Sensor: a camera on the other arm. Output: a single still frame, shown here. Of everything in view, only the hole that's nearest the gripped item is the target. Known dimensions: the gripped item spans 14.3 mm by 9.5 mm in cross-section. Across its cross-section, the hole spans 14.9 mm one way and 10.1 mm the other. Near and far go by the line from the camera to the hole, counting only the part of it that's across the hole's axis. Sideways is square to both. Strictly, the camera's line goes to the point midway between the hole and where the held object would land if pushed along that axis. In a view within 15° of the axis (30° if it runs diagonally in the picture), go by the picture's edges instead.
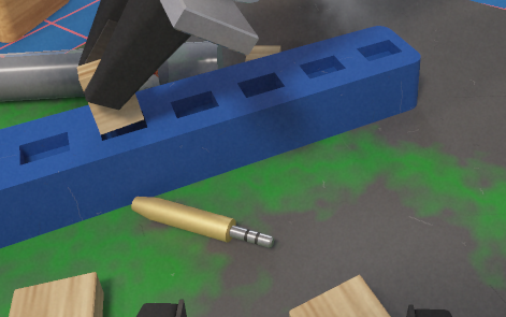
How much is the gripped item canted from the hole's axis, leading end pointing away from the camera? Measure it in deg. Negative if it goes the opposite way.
-5
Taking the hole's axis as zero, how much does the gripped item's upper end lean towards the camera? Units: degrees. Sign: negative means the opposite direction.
-5
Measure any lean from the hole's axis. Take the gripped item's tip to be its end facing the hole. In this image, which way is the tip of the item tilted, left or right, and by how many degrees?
Right, 4 degrees
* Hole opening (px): (122, 125)
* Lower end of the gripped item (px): (121, 120)
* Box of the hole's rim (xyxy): [97, 110, 147, 140]
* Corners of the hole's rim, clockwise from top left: (97, 123), (142, 110), (147, 127), (101, 140)
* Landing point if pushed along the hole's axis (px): (122, 125)
